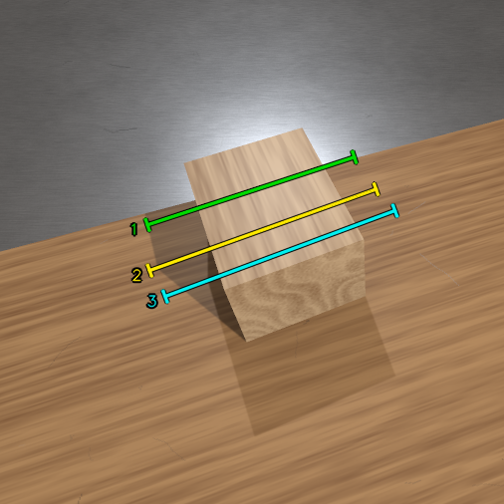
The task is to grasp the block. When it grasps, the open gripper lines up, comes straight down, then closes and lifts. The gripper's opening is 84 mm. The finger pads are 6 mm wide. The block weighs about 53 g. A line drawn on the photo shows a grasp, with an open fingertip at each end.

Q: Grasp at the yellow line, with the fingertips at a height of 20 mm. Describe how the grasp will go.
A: It's held firmly, and lifts cleanly.
